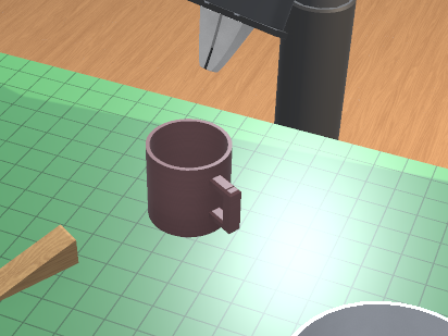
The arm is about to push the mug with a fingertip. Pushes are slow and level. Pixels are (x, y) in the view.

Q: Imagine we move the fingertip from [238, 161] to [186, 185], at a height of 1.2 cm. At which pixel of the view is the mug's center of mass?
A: [193, 186]

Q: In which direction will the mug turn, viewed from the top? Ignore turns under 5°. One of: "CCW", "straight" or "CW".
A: CCW
